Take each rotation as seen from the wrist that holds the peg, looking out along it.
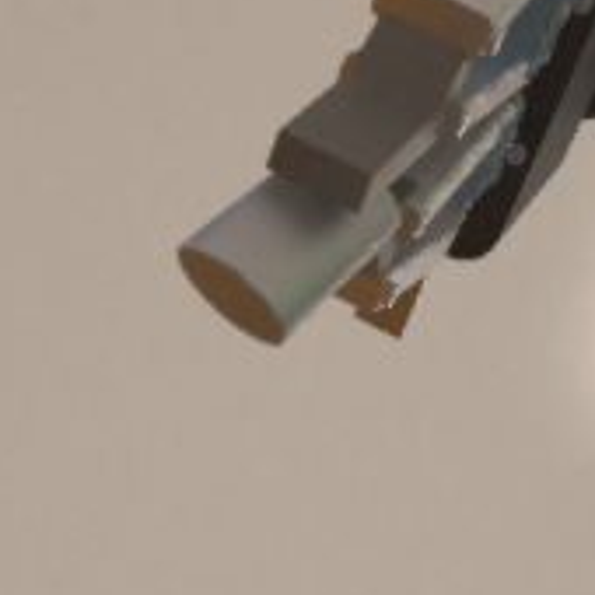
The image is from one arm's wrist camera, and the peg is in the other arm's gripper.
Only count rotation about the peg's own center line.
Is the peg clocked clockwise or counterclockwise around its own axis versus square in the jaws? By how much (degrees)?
Counterclockwise, 18 deg
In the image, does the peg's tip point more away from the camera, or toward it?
Toward
